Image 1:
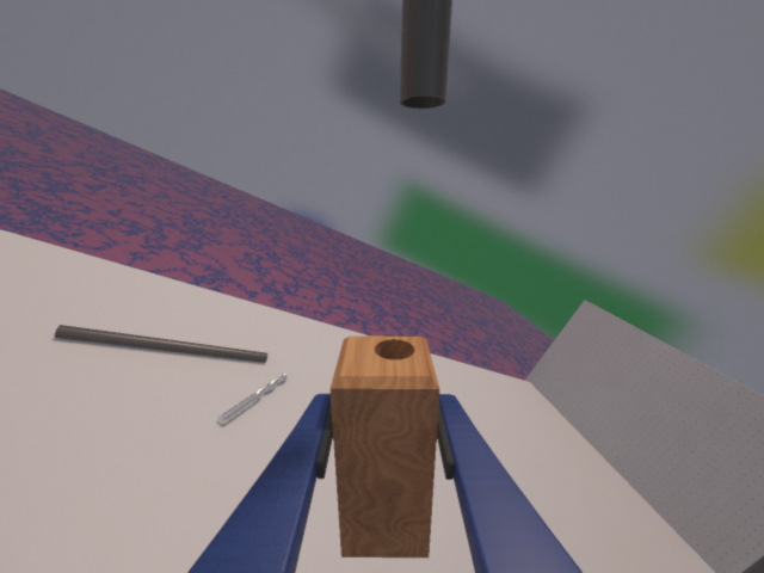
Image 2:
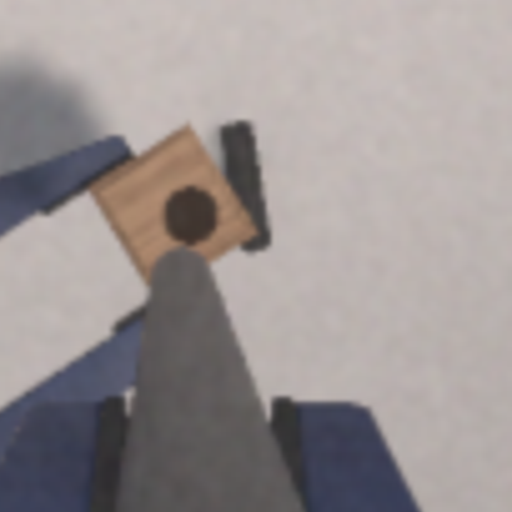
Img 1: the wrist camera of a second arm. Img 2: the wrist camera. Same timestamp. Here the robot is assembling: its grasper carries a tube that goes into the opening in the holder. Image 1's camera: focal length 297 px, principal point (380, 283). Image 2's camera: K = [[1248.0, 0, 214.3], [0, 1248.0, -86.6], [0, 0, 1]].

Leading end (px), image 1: (422, 102)
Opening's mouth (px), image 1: (394, 348)
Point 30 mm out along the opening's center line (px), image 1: (395, 252)
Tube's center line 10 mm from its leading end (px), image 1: (424, 49)
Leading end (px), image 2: (181, 279)
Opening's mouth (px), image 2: (190, 215)
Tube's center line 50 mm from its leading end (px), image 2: (185, 317)
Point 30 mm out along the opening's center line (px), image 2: (189, 222)
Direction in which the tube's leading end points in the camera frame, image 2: [-0.04, 0.19, 0.98]
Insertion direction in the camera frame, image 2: [-0.01, 0.19, 0.98]
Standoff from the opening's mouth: 65 mm
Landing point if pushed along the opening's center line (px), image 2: (185, 250)
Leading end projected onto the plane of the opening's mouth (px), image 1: (414, 357)
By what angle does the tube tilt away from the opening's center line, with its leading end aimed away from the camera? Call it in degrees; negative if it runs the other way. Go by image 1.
-1.2
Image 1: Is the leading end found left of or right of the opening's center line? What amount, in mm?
Right, 6 mm
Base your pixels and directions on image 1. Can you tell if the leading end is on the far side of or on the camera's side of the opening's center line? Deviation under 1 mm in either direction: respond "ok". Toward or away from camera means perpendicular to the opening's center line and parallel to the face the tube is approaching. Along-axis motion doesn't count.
Camera's side
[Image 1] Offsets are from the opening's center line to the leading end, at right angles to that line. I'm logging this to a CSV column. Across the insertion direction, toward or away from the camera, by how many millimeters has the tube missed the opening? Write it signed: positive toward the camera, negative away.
4
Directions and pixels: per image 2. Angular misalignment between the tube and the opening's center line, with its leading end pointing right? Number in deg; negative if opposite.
-1.4
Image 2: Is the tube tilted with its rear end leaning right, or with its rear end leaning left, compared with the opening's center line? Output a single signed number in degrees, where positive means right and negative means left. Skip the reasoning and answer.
1.4
